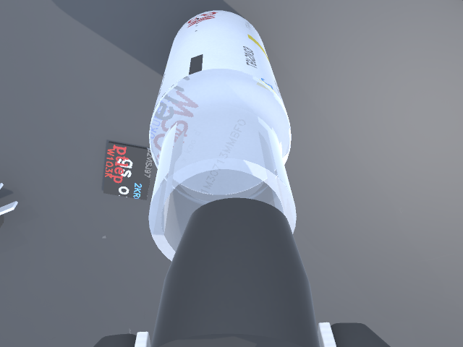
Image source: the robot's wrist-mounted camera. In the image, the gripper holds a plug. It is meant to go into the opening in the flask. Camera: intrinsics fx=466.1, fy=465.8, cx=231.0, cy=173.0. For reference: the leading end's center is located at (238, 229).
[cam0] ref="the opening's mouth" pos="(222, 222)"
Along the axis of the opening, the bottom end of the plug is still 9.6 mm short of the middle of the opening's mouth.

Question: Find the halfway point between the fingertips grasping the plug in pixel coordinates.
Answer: (234, 340)
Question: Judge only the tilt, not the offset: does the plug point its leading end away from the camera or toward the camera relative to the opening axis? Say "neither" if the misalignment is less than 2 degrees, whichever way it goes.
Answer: Toward
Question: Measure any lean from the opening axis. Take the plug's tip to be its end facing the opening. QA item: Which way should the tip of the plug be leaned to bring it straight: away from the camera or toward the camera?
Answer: The tip should be leaned 18° away from the camera.
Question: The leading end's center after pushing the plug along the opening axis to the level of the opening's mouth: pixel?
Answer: (236, 203)
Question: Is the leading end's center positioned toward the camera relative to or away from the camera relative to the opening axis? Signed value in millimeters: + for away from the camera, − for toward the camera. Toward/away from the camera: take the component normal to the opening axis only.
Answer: -5.1
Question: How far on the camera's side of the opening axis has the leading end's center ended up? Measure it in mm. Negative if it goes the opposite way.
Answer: 5.1
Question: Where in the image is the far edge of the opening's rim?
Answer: (225, 268)
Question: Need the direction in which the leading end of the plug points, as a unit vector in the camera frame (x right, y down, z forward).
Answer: [0.03, -0.75, 0.66]
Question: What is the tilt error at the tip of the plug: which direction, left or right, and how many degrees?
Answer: Right, 4°
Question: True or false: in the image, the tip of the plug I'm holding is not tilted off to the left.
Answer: True
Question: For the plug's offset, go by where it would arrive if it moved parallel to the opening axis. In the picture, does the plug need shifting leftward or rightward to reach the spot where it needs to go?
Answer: It needs shifting leftward.
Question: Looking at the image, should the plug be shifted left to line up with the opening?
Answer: Yes
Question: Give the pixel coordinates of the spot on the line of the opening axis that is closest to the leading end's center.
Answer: (223, 248)
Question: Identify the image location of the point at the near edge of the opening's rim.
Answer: (219, 169)
